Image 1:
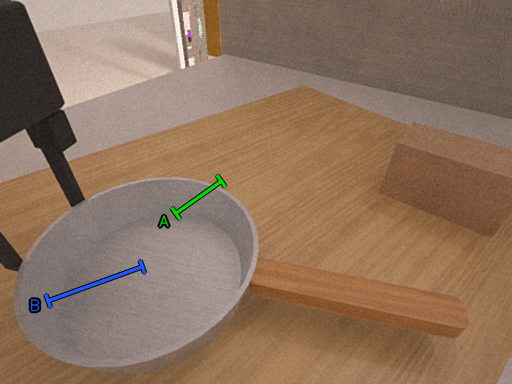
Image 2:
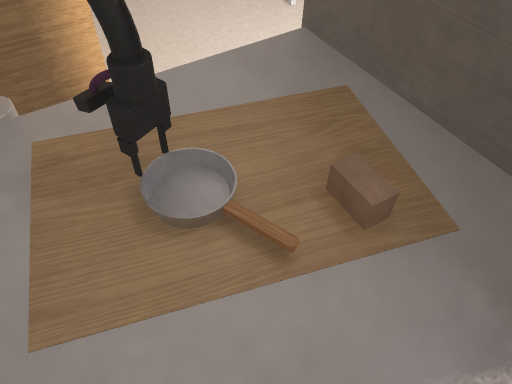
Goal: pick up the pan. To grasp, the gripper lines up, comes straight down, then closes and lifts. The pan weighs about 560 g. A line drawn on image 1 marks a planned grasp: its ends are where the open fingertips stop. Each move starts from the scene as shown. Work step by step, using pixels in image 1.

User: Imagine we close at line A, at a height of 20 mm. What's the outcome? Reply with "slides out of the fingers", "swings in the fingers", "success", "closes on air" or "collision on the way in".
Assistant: Open fingertips: (175, 213) and (221, 181)
Way in: clear.
The fingers overlap it by 20 mm from their tips.
Width at the pads: 14 mm
Once gripped, the pads press on it about 25° from head-on.
Weight: about 560 g
Center of mass: (165, 268), 77 mm horizontally from the middle of where it's gripped
That's more twist than the pads can resist.
Answer: swings in the fingers

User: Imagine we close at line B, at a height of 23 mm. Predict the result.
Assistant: Open fingertips: (48, 300) and (142, 266)
Way in: a finger hits the pan at (29, 304).
Answer: A finger hits the pan on the way in.
